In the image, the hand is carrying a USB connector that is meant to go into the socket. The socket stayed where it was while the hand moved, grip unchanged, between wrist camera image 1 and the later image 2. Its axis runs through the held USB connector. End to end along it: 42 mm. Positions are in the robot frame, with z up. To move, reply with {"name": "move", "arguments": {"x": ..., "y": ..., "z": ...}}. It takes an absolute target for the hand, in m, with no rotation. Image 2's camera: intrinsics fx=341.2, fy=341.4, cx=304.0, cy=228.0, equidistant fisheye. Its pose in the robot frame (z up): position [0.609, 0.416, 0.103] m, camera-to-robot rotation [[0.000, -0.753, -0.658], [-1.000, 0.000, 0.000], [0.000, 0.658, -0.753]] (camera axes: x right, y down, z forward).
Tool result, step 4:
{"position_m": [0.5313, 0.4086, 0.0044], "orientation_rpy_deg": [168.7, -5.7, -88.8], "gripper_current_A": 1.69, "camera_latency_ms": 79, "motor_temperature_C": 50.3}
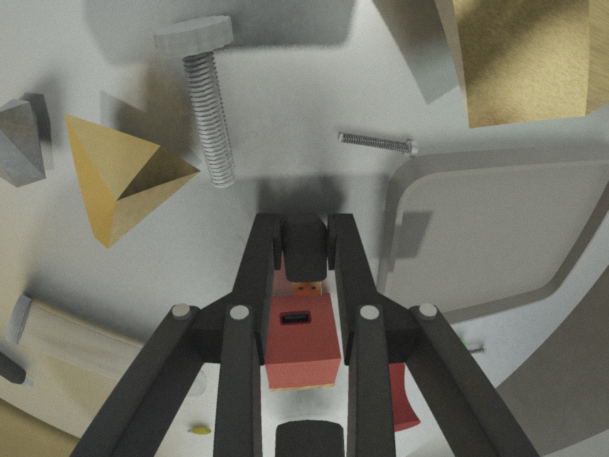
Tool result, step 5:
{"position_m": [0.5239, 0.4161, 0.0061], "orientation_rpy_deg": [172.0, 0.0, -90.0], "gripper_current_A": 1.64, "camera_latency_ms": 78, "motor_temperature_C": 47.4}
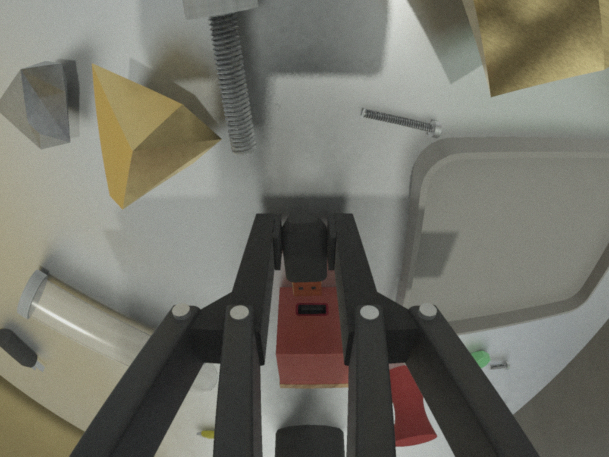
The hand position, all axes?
[0.5239, 0.4161, 0.0061]
